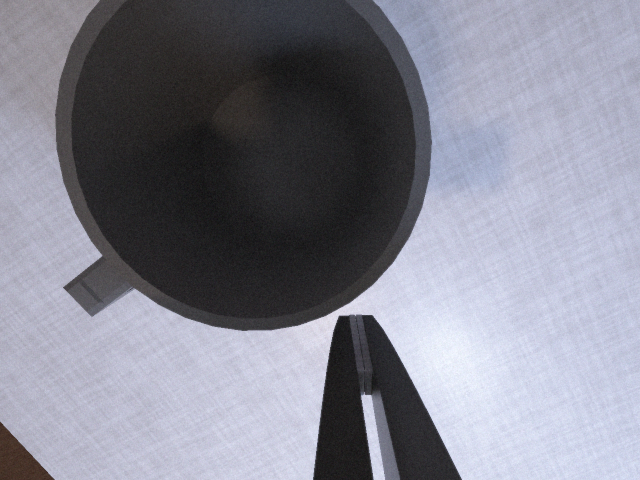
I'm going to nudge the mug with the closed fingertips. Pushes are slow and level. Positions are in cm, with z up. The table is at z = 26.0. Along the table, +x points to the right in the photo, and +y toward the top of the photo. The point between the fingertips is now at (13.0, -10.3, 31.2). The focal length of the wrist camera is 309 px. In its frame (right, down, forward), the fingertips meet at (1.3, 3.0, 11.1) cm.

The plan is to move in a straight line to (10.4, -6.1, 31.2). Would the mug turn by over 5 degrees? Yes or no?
No

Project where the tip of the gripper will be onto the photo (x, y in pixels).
(279, 207)

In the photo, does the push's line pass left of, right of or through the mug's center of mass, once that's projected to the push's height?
Through it

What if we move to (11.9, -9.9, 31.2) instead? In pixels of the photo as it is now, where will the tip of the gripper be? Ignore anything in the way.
(325, 313)

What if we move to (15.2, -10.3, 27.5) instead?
(395, 286)
